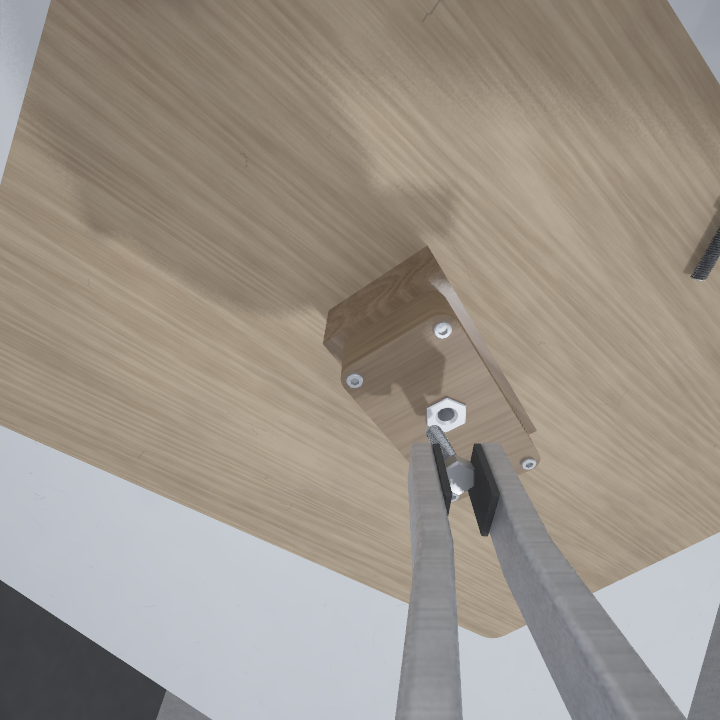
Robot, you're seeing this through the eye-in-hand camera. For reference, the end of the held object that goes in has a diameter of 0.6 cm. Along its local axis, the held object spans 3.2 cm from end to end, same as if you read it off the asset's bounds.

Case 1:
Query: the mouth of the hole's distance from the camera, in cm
14.6 cm
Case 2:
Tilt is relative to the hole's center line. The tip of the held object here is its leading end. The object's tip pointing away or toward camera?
away
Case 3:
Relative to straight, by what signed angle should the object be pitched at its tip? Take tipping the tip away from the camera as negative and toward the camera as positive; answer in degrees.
+17°
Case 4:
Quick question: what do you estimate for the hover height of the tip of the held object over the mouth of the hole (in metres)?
0.007
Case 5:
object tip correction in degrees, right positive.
7
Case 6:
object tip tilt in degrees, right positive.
-7
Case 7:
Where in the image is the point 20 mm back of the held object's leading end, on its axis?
(447, 458)
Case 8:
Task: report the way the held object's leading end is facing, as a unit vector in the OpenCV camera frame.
[-0.02, -0.22, 0.98]
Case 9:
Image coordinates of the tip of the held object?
(434, 432)
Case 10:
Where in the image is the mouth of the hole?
(446, 416)
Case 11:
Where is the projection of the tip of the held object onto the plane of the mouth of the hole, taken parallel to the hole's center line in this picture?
(430, 418)
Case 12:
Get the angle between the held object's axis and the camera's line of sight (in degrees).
26
